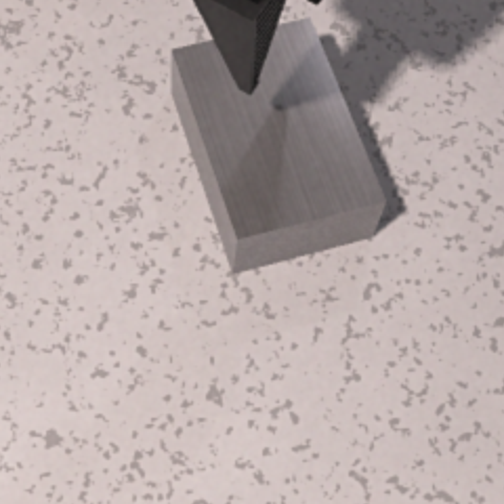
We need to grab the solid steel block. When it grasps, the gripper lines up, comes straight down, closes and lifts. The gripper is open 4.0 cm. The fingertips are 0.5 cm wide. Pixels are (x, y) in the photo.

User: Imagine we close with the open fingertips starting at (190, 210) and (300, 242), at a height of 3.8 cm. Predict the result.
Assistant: The fingers miss it, and close on air.
